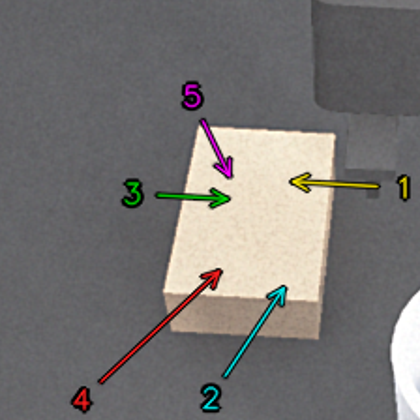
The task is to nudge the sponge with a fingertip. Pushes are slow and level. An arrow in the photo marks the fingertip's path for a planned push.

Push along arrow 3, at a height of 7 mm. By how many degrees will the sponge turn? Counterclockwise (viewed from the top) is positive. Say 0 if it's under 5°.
-8
